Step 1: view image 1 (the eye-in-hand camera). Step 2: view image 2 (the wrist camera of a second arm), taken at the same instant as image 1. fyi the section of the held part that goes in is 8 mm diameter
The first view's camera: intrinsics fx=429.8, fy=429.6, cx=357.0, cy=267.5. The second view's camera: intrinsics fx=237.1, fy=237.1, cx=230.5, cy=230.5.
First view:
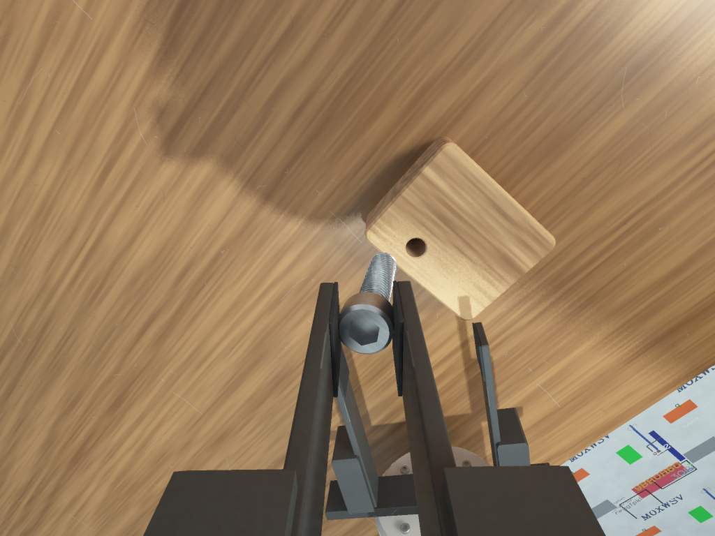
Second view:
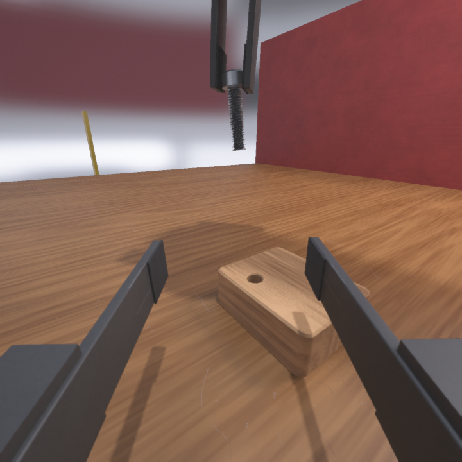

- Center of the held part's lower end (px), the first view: (383, 264)
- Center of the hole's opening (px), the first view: (415, 248)
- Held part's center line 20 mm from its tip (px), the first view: (374, 294)
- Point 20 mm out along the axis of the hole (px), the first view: (418, 265)
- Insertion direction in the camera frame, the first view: [0.06, -0.40, 0.92]
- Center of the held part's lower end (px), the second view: (239, 150)
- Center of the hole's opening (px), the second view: (254, 278)
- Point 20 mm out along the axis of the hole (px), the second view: (256, 247)
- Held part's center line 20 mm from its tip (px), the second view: (236, 111)
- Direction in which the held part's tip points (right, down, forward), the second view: [0.10, 0.94, 0.34]
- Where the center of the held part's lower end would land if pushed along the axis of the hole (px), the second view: (237, 258)
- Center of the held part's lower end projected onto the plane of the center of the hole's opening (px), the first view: (384, 203)
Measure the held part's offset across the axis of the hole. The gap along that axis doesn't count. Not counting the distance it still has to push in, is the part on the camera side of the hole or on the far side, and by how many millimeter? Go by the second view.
On the far side, 22.8 mm.
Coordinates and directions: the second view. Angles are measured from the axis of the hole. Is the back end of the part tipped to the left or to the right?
left
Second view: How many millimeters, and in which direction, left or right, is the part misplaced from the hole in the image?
11.4 mm, left
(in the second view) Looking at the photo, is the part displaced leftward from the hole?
Yes
